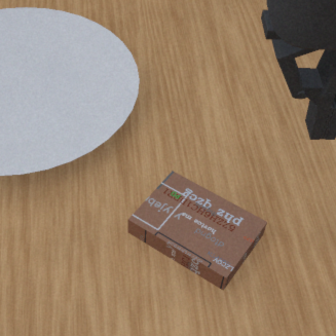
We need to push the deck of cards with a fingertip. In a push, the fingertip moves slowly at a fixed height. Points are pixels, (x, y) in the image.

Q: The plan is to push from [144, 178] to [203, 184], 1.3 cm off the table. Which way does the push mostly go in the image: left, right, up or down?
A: right

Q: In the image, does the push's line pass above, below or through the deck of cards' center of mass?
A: Above it

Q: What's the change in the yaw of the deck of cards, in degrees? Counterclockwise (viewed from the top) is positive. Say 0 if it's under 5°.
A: -34
